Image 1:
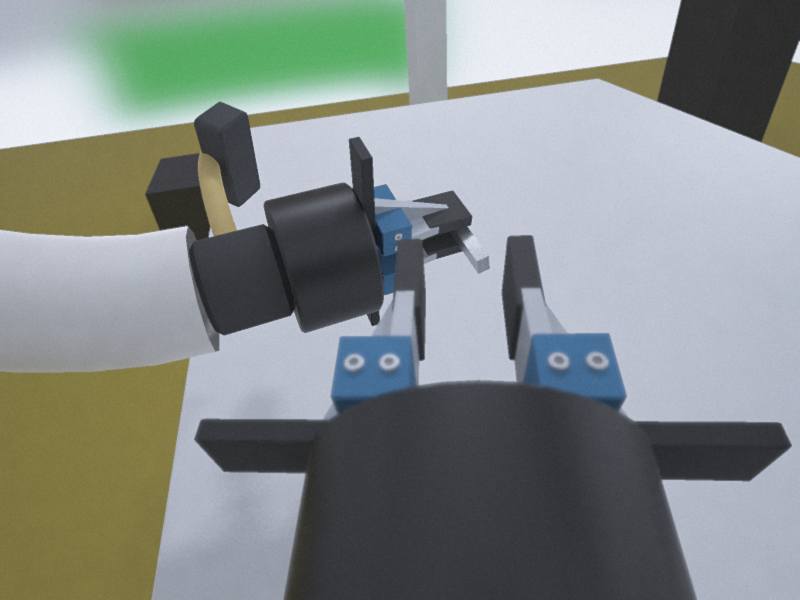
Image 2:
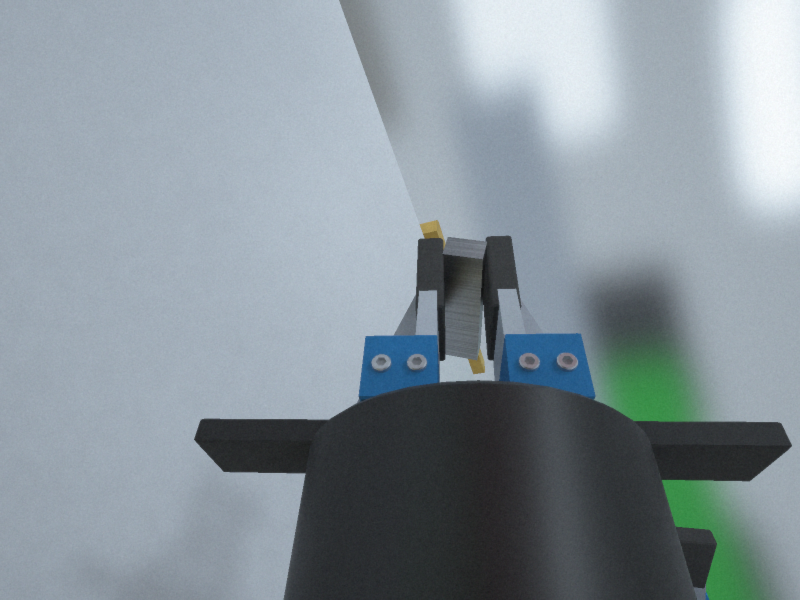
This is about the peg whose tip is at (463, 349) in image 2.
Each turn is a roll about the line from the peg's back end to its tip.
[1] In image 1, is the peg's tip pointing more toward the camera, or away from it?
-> toward

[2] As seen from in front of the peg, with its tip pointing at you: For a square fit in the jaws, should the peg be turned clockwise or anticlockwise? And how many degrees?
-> clockwise, 13 deg

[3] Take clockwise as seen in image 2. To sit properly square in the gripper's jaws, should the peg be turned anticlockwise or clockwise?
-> anticlockwise

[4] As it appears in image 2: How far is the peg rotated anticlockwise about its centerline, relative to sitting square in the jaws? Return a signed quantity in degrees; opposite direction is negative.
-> -13

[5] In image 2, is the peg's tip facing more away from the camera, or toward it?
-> away

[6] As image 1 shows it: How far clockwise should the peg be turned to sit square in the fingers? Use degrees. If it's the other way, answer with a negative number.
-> +13
